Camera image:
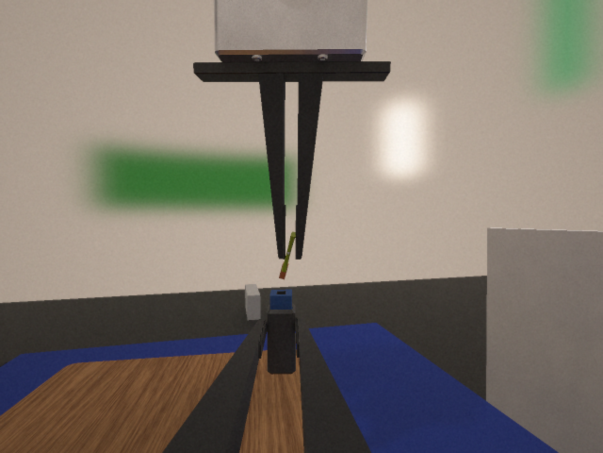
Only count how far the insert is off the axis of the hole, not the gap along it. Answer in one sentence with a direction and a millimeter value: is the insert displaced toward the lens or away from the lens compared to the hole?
It is displaced 34.6 mm away from the lens.
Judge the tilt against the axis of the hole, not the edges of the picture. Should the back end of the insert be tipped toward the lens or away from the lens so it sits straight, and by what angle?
Away from the lens, 17°
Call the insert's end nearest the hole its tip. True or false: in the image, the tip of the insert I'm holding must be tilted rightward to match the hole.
True
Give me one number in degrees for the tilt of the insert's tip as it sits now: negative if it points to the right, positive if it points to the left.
+14°
